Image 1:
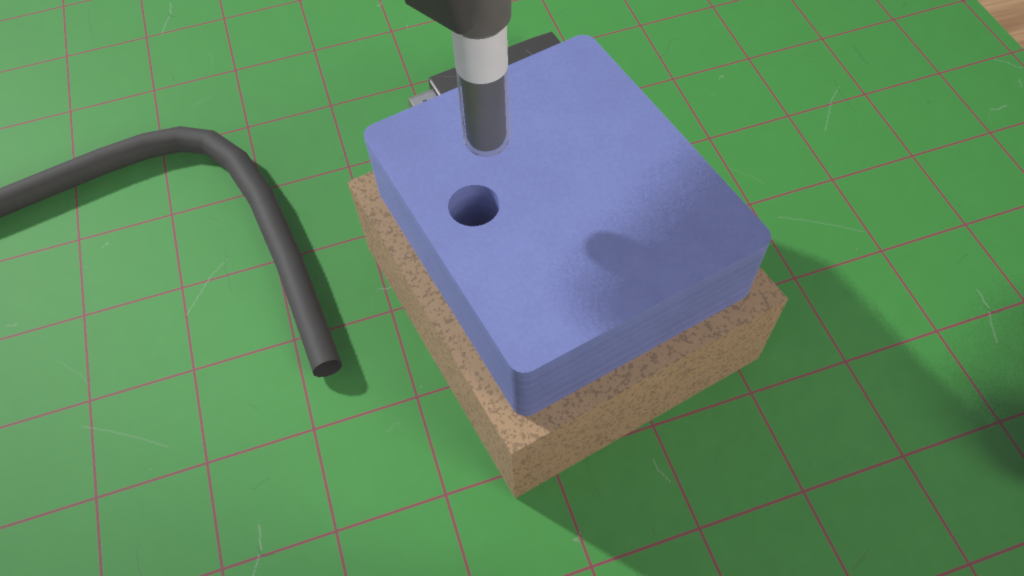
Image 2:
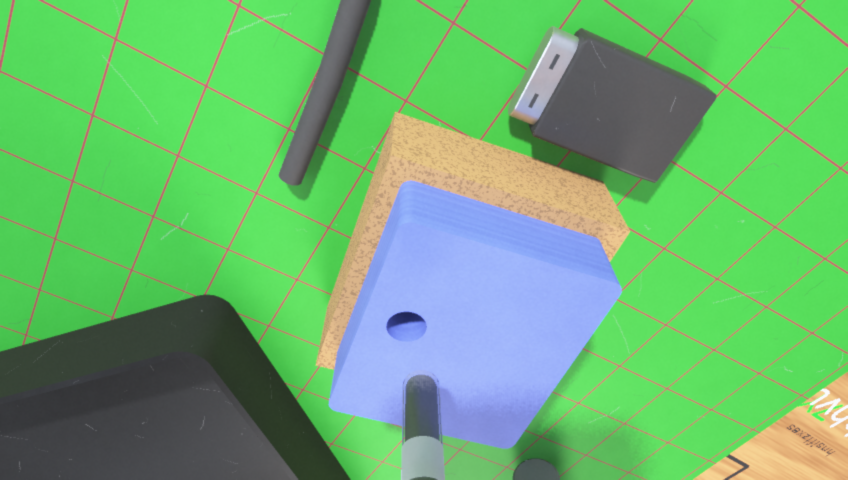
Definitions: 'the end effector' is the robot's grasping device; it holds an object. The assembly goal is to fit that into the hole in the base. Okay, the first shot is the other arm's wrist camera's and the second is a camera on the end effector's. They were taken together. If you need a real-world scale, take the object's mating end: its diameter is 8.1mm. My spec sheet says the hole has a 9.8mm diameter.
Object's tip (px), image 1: (486, 141)
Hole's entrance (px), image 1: (473, 205)
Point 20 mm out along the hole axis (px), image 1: (465, 133)
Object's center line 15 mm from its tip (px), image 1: (482, 76)
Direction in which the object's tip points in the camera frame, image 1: [0.02, 0.53, 0.85]
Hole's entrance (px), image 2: (406, 326)
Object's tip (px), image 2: (421, 381)
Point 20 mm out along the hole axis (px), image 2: (404, 391)
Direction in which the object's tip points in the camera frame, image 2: [-0.02, -0.56, 0.83]
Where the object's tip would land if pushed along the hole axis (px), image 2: (420, 331)
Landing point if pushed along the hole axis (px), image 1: (491, 197)
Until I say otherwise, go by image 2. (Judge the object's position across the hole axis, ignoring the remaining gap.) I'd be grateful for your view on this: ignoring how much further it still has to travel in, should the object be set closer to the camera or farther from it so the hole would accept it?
closer
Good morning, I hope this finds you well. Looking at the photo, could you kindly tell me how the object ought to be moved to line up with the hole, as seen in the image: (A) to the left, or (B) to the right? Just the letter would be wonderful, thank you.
A
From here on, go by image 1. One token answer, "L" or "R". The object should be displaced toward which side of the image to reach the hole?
L
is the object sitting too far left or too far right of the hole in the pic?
too far right
